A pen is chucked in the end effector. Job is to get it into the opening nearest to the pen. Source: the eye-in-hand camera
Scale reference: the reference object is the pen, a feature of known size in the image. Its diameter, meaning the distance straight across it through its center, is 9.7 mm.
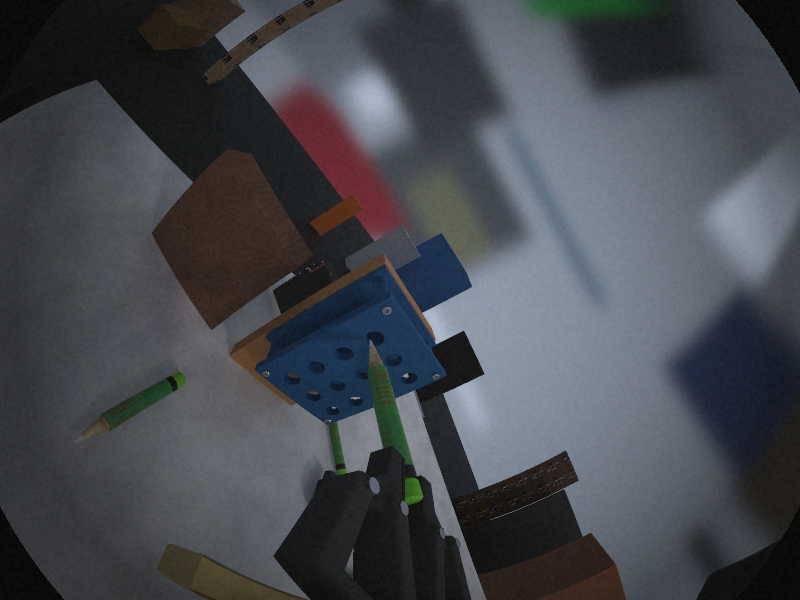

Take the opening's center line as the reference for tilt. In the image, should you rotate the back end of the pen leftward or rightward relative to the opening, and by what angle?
Leftward, 6°
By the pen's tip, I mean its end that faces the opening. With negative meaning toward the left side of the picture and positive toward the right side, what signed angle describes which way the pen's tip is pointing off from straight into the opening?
-6°
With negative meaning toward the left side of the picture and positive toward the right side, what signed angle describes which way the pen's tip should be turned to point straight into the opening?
+6°
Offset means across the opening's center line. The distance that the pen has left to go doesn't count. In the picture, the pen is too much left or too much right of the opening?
Too much left
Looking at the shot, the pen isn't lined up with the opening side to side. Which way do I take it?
Right
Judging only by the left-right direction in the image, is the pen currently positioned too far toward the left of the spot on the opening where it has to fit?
Yes
